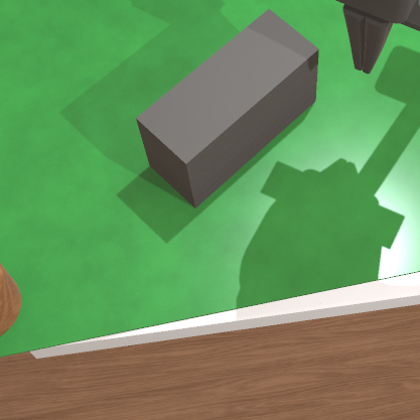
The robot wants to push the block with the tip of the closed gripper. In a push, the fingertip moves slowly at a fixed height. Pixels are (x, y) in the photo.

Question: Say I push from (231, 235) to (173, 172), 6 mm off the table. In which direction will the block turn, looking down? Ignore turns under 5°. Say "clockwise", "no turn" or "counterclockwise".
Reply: clockwise
